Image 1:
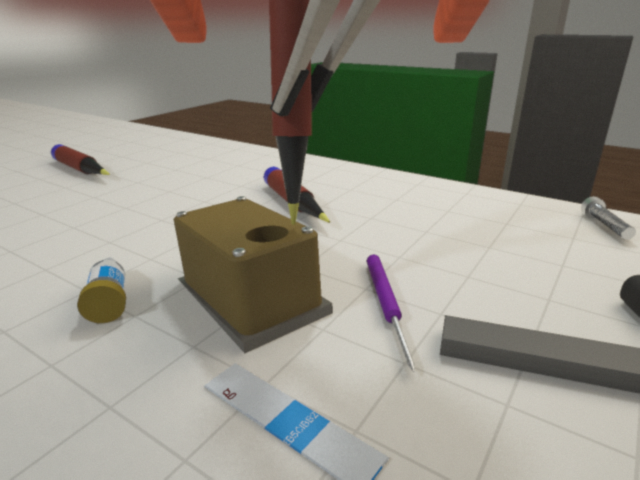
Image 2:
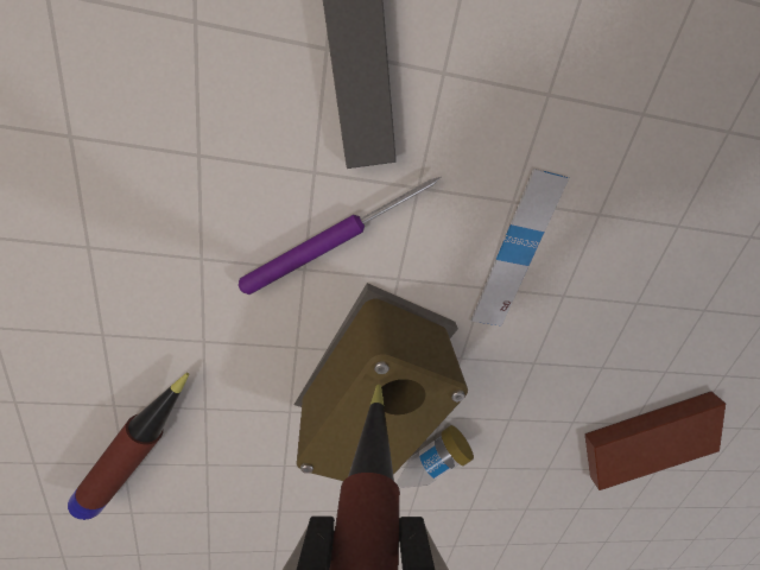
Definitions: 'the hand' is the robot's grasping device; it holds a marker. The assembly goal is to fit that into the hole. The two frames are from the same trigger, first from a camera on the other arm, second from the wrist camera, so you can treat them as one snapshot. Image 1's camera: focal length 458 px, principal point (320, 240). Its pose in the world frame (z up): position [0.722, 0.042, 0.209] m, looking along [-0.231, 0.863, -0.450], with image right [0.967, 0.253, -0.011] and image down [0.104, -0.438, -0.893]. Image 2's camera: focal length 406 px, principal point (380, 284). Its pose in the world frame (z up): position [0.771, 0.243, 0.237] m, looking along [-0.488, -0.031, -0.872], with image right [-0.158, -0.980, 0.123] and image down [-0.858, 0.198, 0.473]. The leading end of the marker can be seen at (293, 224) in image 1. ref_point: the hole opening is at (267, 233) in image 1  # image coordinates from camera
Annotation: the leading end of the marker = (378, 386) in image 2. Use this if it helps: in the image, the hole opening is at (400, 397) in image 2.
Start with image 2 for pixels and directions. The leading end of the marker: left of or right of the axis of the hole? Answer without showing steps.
left
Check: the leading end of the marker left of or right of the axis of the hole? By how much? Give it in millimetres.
8 mm left
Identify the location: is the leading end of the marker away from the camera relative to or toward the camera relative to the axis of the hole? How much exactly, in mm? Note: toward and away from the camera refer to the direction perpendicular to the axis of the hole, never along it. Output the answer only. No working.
12 mm toward
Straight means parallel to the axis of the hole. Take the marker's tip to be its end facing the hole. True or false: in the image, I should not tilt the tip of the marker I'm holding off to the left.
False
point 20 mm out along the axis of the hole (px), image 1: (262, 196)
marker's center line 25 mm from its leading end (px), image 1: (292, 175)
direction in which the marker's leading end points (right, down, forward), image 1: [0.00, 0.96, 0.27]
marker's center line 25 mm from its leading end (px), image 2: (374, 437)
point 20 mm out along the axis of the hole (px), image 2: (407, 436)
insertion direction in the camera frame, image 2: [-0.09, -0.53, 0.84]
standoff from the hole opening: 3 mm
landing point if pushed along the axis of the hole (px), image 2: (378, 381)
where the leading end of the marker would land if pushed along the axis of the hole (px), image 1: (294, 228)
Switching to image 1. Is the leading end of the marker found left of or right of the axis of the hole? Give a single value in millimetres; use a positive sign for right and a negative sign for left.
14
